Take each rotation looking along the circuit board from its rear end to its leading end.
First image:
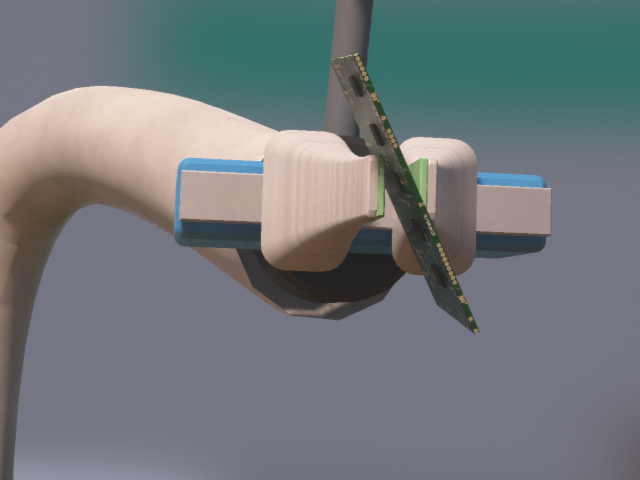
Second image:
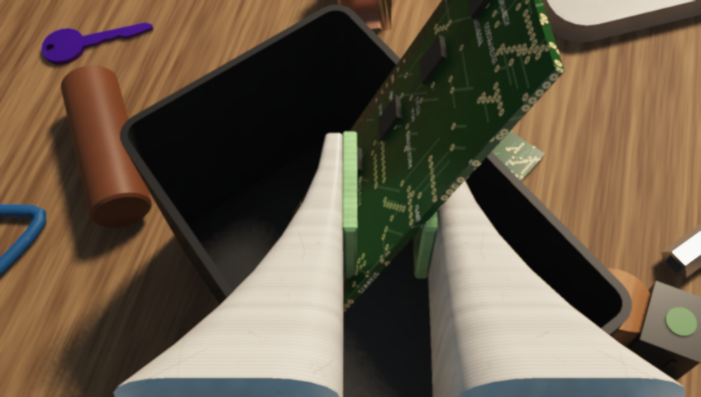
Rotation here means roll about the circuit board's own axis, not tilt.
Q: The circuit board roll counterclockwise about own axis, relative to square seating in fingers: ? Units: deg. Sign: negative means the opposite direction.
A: -28
